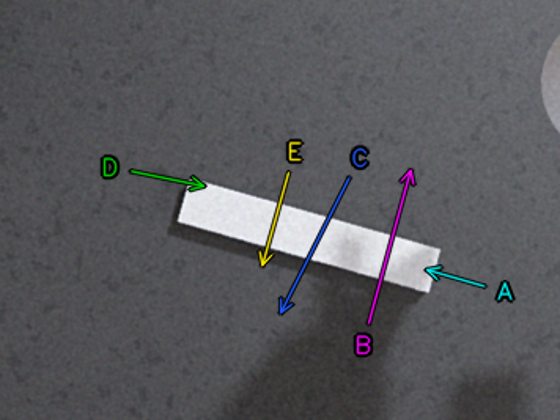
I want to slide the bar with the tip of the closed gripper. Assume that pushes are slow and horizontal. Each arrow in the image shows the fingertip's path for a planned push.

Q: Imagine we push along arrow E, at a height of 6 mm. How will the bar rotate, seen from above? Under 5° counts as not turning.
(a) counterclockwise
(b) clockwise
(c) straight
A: a
